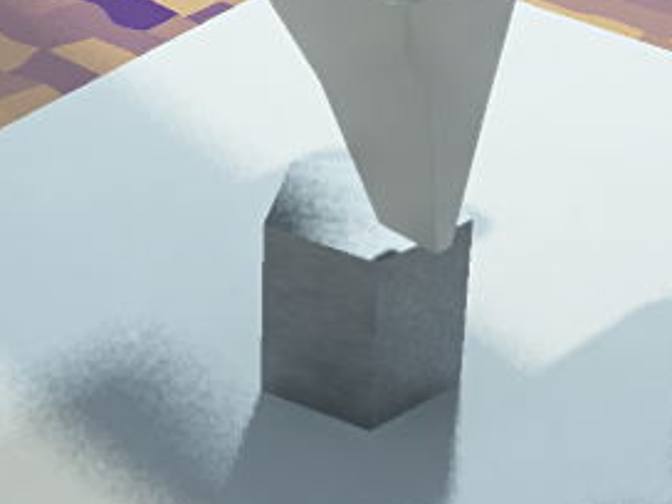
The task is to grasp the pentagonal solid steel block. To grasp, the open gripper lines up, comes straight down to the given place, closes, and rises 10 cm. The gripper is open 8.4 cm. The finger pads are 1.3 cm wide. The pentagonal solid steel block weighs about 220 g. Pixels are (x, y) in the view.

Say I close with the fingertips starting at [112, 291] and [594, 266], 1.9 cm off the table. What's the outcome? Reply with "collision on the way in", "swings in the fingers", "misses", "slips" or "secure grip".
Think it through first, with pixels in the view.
Way in: clear.
The fingers overlap it by 1.5 cm from their tips.
Width at the pads: 3.4 cm
Once gripped, the pads press on it head-on.
Weight: about 220 g
Center of mass: [360, 287], 0.1 cm horizontally from the middle of where it's gripped
The pads can hold that.
Answer: secure grip
